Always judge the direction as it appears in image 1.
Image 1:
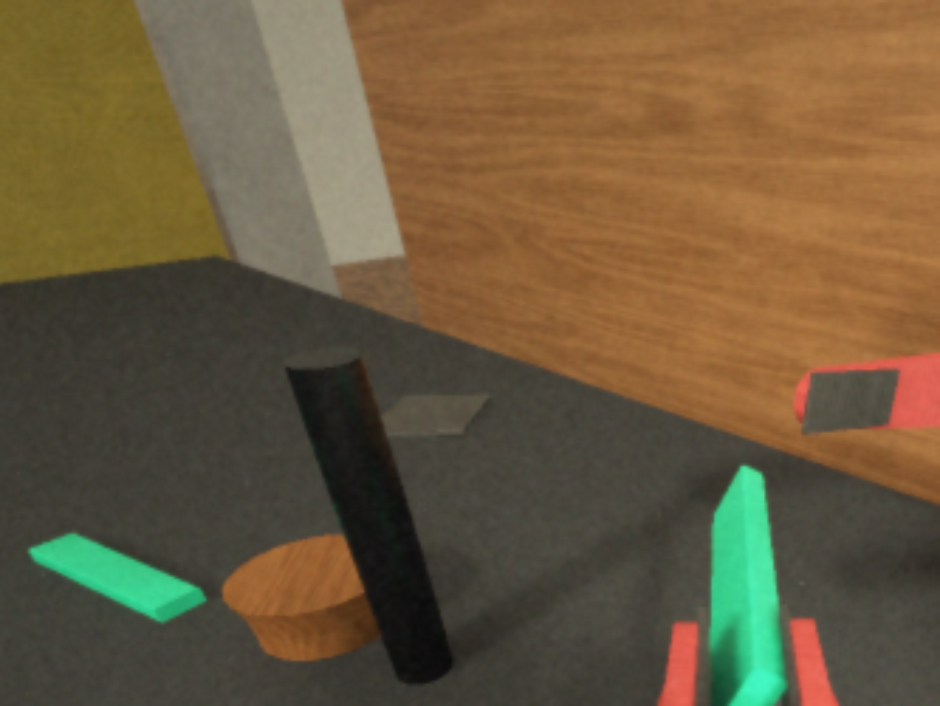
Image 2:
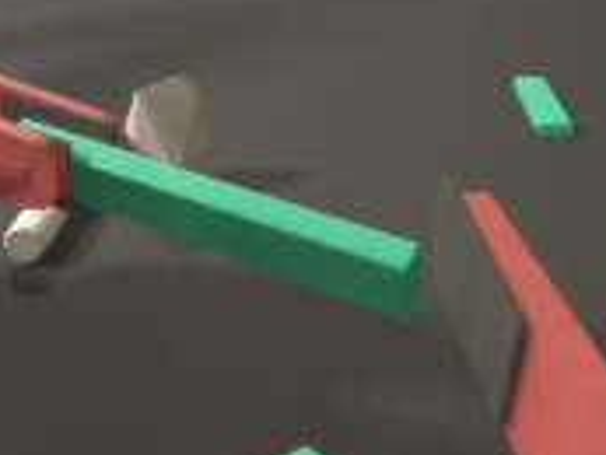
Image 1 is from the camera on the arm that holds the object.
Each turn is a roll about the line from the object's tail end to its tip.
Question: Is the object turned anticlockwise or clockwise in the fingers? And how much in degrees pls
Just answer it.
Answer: Clockwise, 30°
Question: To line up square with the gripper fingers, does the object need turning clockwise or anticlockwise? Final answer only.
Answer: Anticlockwise
